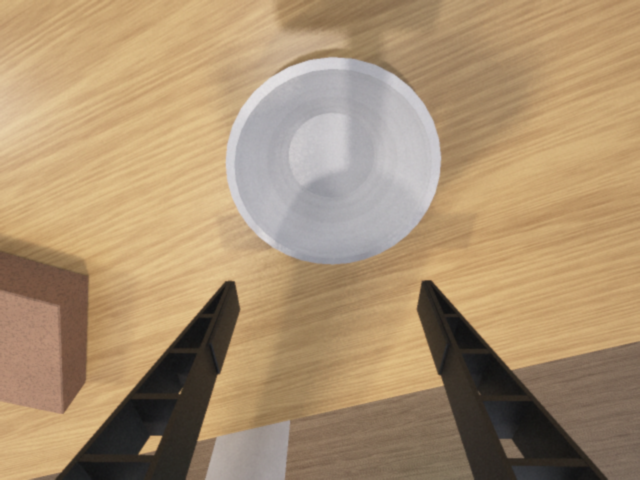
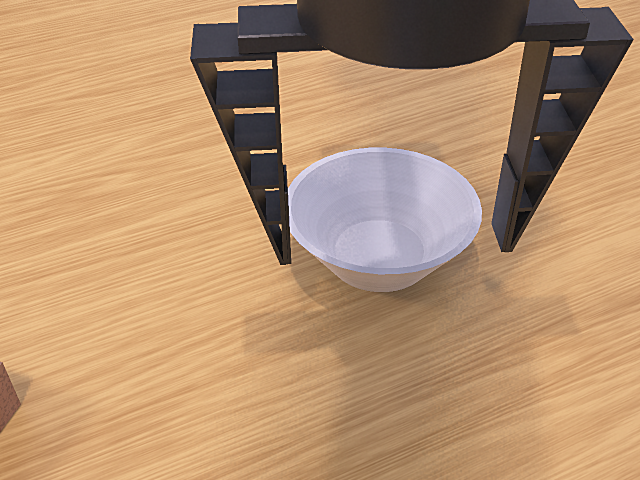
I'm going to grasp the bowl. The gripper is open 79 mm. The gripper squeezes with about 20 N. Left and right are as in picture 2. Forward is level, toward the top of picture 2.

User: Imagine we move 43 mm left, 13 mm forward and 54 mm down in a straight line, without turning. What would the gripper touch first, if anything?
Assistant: The bowl
